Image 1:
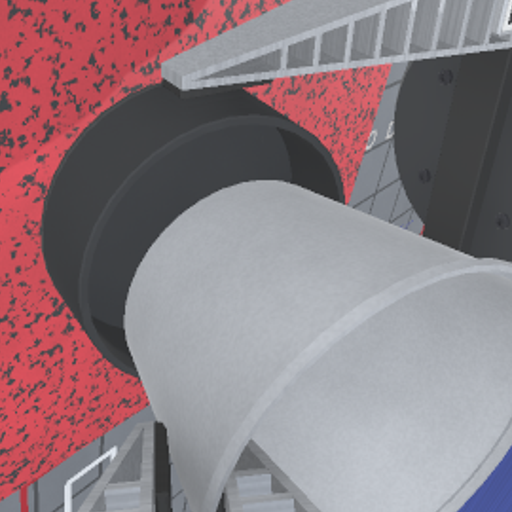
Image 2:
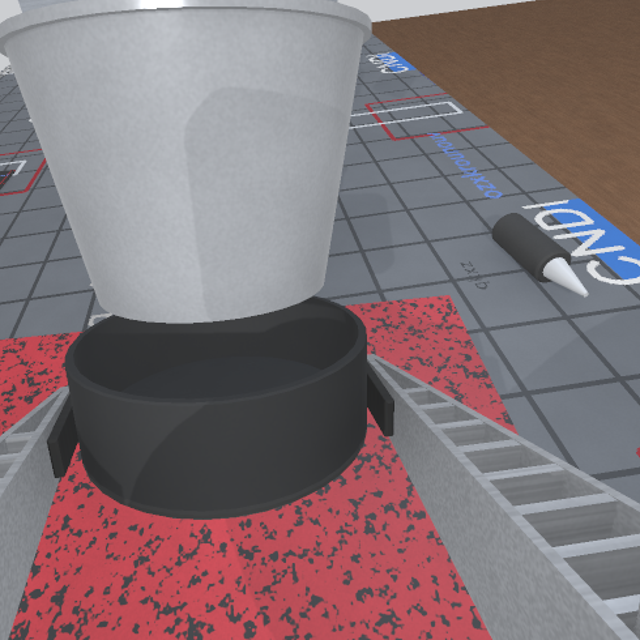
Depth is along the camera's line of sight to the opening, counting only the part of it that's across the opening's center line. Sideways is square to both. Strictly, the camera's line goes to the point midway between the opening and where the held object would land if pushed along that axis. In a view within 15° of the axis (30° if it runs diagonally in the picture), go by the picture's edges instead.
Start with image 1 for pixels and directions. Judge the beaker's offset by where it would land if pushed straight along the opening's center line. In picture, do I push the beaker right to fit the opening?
Yes

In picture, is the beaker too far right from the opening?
No

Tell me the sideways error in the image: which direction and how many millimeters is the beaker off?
Left, 3 mm
